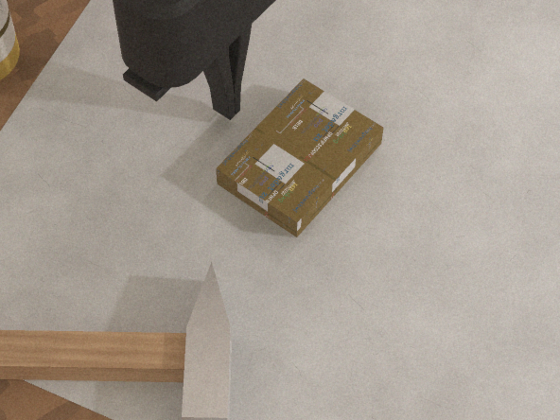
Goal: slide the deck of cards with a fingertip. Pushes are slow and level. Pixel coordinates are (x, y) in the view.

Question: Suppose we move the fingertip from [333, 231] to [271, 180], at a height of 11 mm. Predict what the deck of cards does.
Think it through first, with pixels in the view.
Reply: In the view, it goes mostly left.
The center of mass is at [300, 155].
The push's line passes below the center of mass.
Pushing left, below the center of mass, turns it clockwise.
Answer: It slides, and turns clockwise by about 30° (seen from above).
